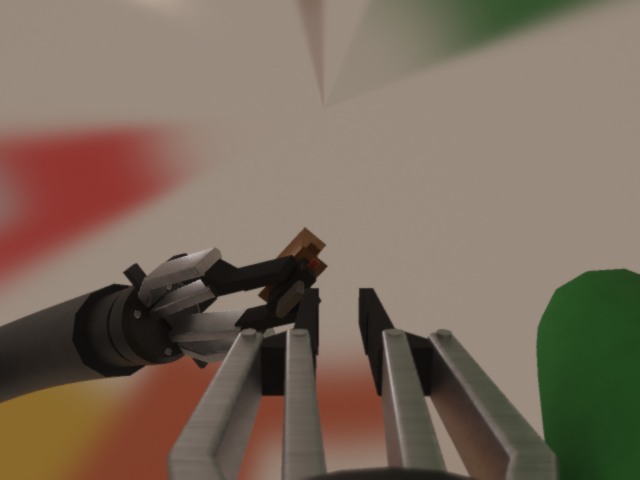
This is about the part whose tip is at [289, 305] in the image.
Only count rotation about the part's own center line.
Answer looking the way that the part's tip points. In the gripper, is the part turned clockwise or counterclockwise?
clockwise
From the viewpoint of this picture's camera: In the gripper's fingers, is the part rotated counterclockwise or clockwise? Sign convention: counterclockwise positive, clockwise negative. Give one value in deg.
18.9
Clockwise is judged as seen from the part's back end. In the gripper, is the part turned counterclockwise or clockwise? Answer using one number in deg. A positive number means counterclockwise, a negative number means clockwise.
-18.9
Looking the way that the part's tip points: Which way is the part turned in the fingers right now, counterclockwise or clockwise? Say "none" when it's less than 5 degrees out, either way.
clockwise
